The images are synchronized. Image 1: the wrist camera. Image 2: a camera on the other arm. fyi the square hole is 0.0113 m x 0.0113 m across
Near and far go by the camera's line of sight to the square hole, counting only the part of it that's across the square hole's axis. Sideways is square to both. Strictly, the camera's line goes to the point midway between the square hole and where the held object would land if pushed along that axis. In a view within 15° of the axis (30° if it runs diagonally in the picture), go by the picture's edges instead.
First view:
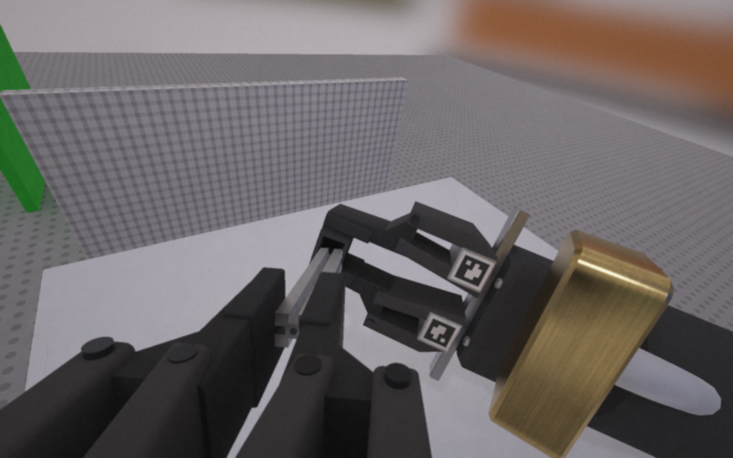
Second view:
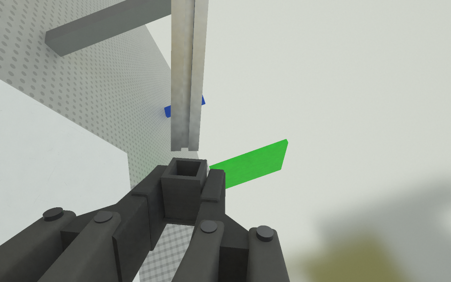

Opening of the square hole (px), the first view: (330, 249)
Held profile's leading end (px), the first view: (331, 259)
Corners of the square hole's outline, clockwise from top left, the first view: (323, 235), (344, 243), (337, 263), (316, 255)
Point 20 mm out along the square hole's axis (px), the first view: (323, 265)
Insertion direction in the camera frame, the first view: [0.07, -0.29, 0.95]
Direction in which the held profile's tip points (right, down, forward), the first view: [0.06, -0.21, 0.98]
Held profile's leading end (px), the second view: (184, 145)
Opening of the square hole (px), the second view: (185, 167)
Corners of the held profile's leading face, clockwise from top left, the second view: (170, 139), (195, 139), (198, 151), (170, 151)
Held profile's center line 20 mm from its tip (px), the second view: (185, 93)
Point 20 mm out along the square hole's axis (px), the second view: (182, 123)
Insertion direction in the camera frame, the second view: [-0.03, 0.90, 0.43]
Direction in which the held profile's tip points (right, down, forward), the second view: [-0.11, 0.90, 0.42]
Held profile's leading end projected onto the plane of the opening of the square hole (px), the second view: (185, 170)
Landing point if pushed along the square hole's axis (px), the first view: (334, 250)
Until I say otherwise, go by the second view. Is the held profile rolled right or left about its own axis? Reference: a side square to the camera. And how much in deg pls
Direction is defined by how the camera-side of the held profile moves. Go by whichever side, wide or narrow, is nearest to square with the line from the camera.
3.4° right
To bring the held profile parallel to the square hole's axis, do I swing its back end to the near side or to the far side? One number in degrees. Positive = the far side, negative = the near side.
-0.1
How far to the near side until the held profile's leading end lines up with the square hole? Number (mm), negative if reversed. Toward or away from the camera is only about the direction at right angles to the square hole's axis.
-2.3
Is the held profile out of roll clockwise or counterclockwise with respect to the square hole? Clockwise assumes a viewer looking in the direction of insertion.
Counterclockwise
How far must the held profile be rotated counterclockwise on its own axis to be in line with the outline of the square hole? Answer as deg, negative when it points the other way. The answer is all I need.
-17.2
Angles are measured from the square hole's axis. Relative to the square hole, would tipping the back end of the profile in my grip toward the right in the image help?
No
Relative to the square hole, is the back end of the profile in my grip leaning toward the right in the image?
Yes
